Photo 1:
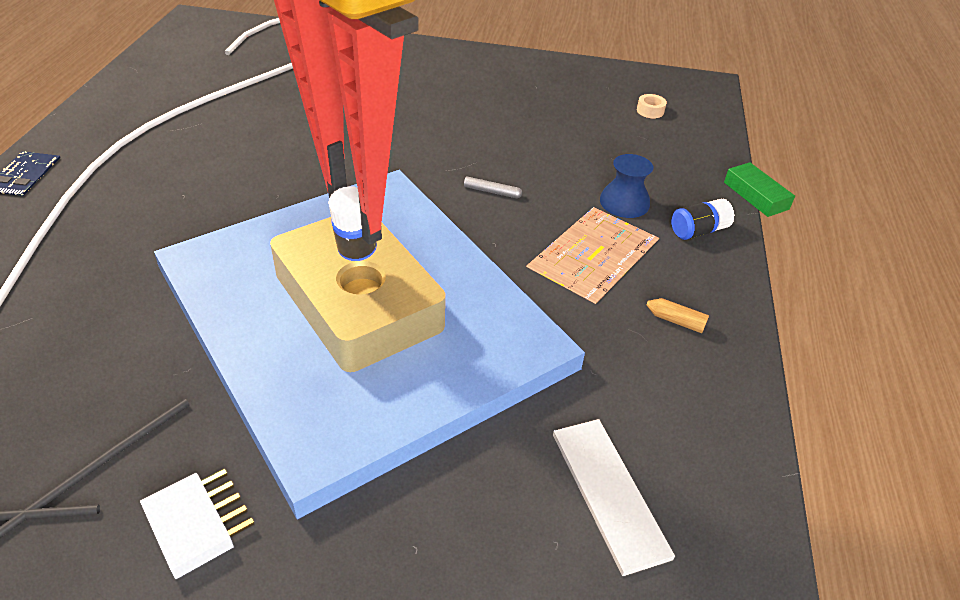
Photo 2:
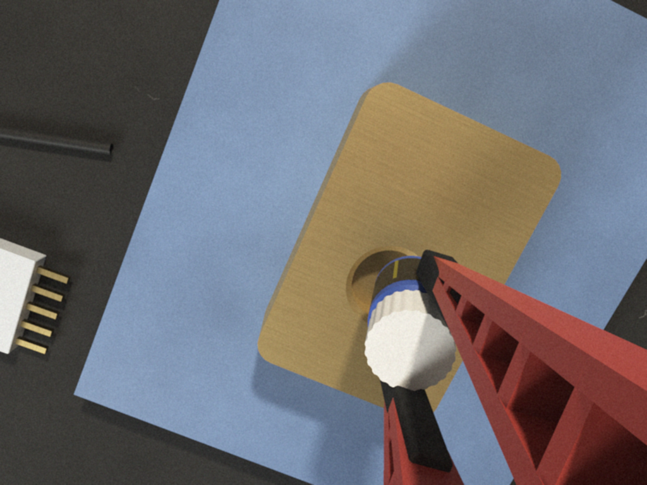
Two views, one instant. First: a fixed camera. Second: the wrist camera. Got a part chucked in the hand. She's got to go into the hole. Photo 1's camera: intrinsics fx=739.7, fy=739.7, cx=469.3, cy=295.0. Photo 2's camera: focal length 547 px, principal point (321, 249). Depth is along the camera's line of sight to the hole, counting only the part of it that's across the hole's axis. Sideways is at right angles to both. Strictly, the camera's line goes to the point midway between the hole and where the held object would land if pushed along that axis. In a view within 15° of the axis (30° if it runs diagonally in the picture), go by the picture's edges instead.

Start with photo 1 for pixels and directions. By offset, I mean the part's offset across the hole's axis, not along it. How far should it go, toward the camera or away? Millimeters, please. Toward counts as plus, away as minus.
+7 mm
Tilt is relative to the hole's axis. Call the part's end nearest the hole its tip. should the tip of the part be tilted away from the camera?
no
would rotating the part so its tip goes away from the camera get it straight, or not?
no
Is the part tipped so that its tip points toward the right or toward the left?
Its tip points toward the right.
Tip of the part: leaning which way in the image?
Right
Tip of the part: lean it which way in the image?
Left
